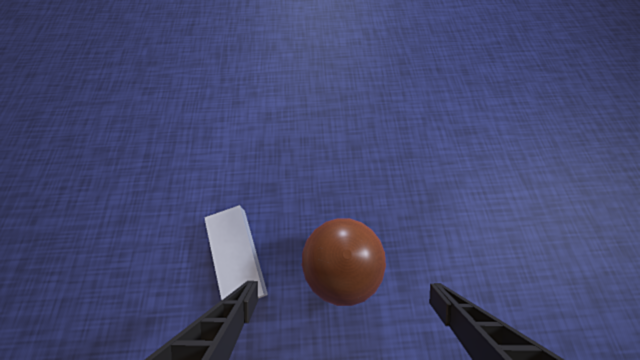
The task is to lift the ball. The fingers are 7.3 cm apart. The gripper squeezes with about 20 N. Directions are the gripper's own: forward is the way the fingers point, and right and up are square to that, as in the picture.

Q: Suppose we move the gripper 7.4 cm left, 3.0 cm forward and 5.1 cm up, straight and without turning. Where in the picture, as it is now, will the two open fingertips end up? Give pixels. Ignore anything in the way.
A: (129, 165) and (268, 166)

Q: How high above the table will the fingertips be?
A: 4.1 cm

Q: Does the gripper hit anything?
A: Yes.

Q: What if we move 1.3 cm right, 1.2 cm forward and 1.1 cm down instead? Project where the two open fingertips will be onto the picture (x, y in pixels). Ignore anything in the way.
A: (292, 300) and (446, 302)

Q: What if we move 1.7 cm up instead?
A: (257, 251) and (431, 253)
